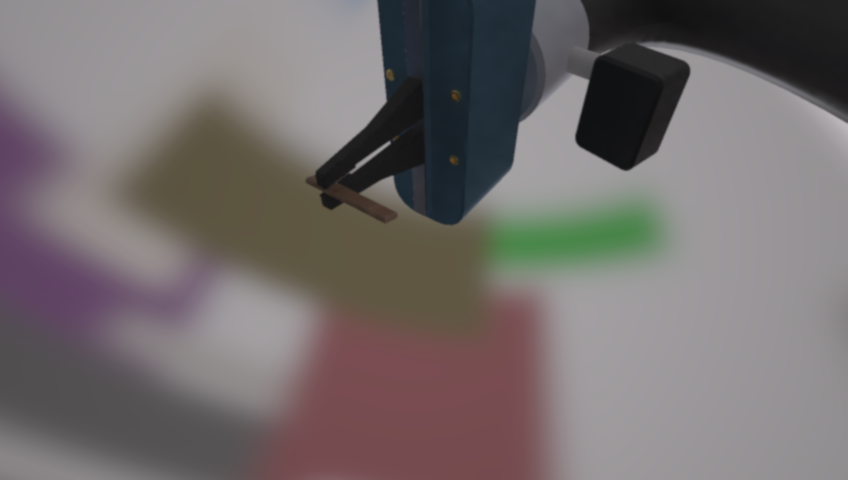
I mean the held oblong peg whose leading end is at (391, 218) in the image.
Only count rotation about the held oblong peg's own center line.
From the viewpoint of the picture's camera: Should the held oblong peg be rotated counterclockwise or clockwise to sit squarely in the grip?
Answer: Counterclockwise
